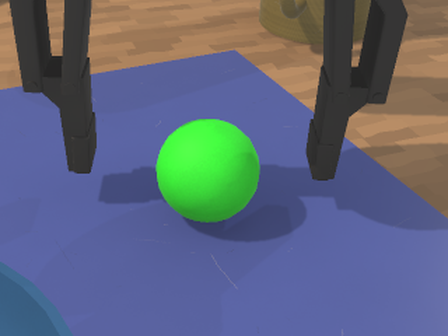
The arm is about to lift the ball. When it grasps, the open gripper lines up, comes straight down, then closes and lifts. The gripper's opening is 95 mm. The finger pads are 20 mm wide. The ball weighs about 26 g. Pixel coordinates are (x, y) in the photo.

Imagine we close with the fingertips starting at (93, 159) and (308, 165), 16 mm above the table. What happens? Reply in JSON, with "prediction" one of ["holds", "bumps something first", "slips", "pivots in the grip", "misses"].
{"prediction": "holds"}
